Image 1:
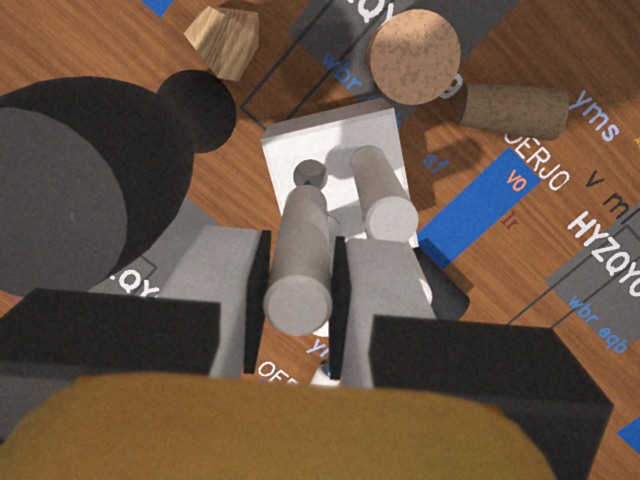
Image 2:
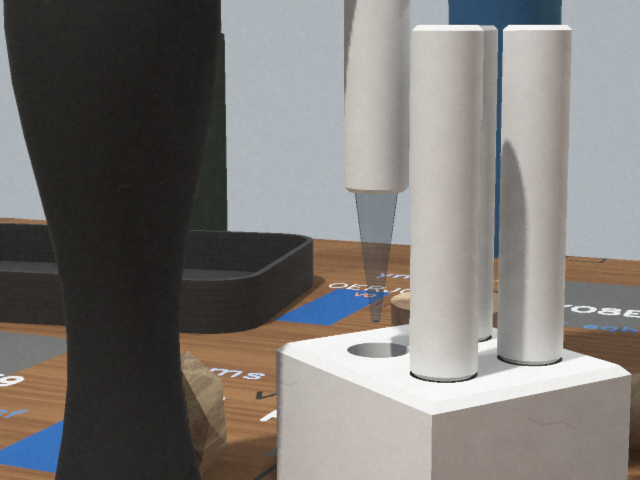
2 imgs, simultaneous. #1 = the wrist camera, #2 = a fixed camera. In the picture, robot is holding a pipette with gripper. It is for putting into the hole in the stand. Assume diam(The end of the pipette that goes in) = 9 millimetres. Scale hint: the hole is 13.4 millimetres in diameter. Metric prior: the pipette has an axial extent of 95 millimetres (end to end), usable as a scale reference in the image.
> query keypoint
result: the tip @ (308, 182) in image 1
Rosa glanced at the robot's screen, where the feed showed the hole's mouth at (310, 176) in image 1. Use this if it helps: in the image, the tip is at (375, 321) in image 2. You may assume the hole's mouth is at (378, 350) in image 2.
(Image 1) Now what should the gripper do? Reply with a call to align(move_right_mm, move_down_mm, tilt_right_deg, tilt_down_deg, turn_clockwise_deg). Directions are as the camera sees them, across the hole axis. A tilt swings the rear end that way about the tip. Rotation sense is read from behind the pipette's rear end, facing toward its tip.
align(0.8, -0.5, 0, 0, 0)
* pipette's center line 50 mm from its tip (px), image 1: (304, 228)
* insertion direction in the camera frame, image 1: [0.00, -0.36, 0.93]
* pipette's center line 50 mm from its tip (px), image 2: (376, 82)
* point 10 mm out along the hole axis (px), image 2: (378, 303)
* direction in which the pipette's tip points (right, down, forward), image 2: [0.00, 0.99, 0.16]
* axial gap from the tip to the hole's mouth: 6.4 mm
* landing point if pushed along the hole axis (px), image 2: (375, 350)
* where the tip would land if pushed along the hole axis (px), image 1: (308, 177)
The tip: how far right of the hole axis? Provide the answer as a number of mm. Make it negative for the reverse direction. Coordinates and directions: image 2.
-0.6
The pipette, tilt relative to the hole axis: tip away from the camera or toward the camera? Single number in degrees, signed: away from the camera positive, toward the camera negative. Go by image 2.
0
